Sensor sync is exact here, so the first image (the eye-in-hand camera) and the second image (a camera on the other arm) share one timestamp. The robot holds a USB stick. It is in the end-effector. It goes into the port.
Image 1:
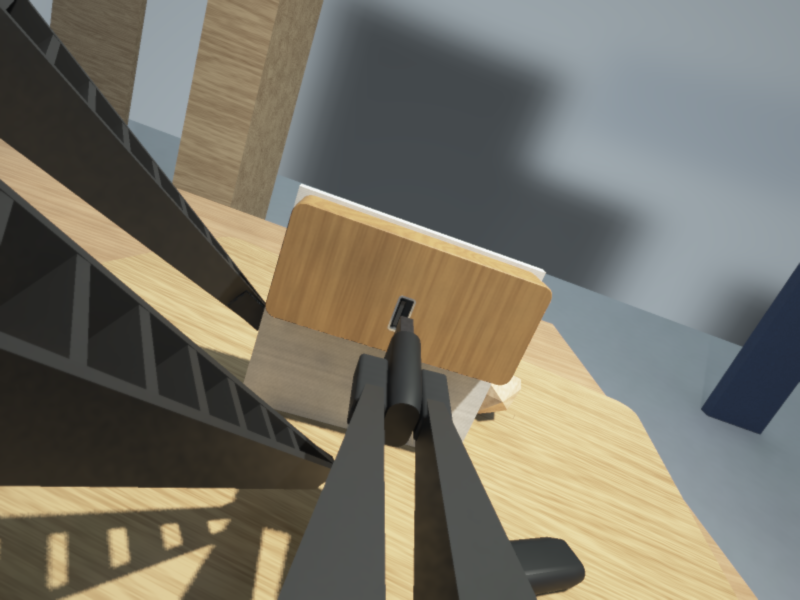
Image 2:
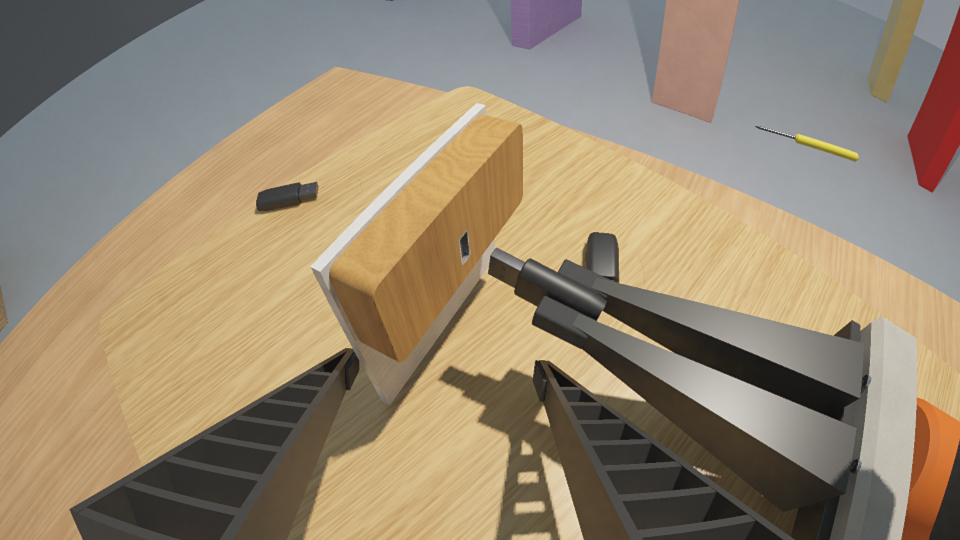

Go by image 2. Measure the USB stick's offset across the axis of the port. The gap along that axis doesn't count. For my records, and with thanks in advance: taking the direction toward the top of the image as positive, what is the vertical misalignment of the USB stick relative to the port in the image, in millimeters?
-1 mm

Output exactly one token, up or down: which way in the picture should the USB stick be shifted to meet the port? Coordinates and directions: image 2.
up

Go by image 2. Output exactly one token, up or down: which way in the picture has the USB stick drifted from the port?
down

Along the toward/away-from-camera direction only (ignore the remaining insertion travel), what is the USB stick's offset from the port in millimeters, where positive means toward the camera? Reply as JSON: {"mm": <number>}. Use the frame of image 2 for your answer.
{"mm": -1}

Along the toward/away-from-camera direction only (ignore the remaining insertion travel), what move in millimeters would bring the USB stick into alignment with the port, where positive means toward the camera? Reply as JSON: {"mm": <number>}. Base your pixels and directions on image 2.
{"mm": 1}

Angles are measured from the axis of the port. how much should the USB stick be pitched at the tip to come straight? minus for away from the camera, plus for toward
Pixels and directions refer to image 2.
-8°

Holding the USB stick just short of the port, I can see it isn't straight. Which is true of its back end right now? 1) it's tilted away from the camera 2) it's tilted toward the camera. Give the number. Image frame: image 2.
1

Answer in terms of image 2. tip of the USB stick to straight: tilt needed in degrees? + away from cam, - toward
+8°

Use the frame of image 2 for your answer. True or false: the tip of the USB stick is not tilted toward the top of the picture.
False

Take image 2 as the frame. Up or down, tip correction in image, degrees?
Down 7°

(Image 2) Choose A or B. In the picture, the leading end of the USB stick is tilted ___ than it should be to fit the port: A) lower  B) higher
B
